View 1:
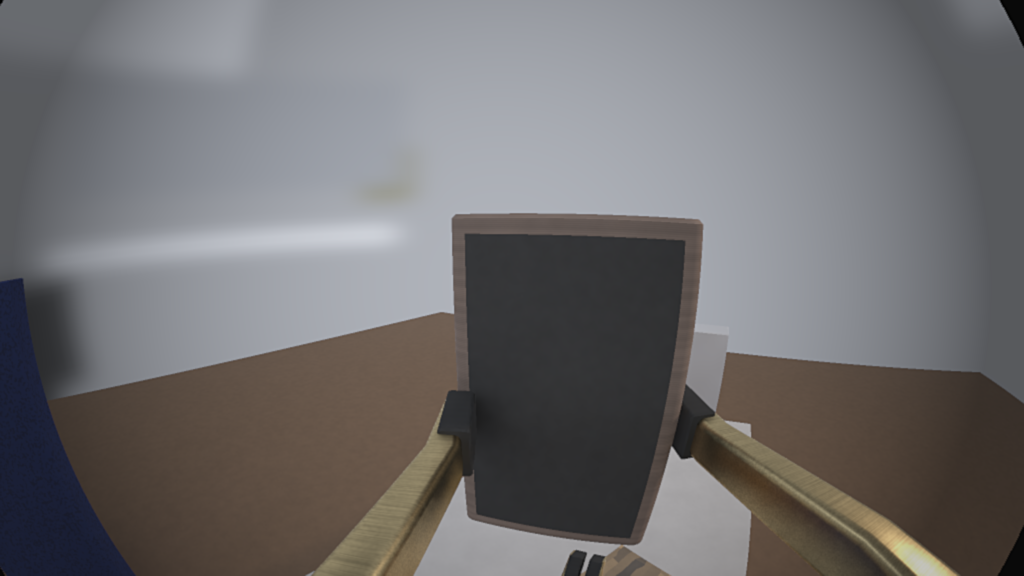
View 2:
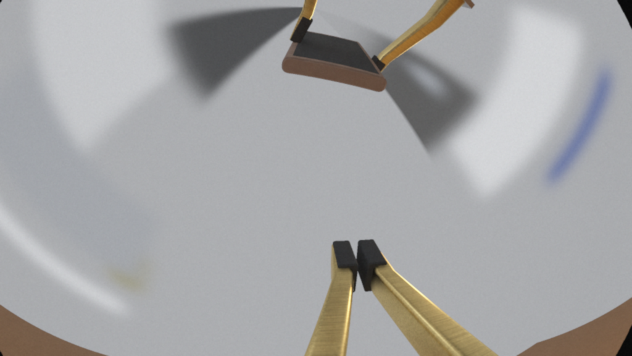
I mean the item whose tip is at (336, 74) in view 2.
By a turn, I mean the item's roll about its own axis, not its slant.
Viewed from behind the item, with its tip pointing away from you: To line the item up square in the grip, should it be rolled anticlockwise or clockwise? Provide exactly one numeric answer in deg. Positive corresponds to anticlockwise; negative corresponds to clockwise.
18
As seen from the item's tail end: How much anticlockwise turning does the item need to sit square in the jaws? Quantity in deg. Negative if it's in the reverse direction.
18
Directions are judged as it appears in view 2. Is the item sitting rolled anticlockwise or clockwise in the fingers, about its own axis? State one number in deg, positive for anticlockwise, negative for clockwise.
18
